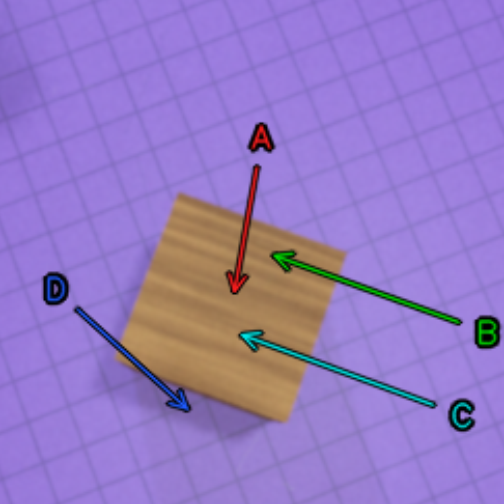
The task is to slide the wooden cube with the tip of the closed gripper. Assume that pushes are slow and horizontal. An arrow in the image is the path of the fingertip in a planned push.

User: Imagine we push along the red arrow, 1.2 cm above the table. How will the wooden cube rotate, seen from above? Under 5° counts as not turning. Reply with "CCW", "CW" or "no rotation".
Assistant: no rotation
